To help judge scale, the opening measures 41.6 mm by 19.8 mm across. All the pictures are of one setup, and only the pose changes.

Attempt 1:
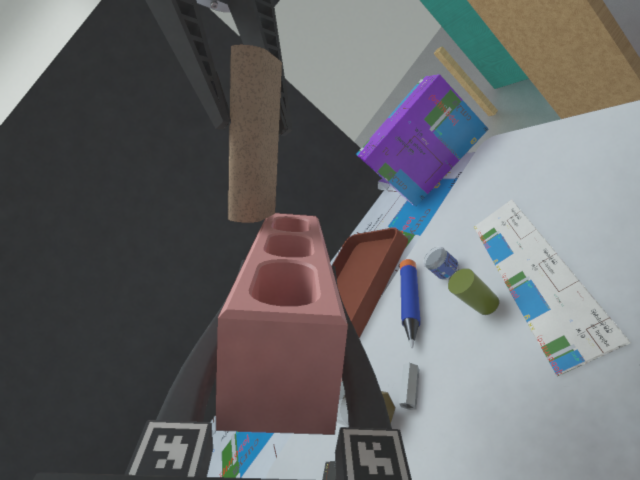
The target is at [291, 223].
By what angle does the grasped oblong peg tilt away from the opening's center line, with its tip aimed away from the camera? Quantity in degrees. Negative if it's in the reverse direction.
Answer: 0
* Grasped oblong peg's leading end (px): [252, 215]

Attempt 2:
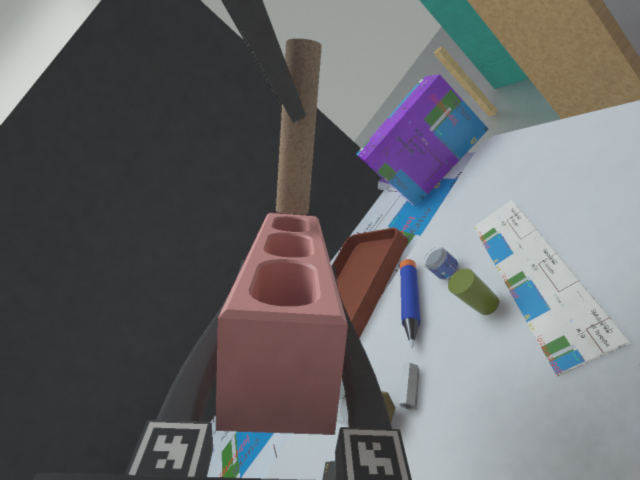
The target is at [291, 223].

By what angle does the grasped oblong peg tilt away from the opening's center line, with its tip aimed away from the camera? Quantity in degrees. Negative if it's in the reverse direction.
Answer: 0
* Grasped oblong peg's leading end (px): [292, 208]

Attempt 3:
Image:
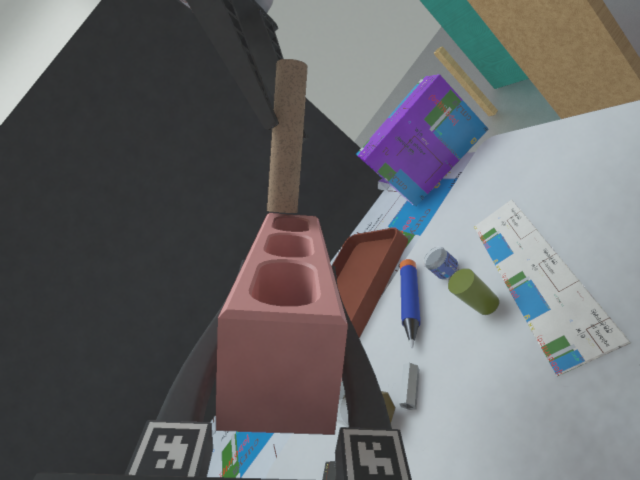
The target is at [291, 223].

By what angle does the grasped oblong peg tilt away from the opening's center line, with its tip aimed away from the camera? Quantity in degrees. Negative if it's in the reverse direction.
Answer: -8
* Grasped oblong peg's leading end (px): [282, 211]
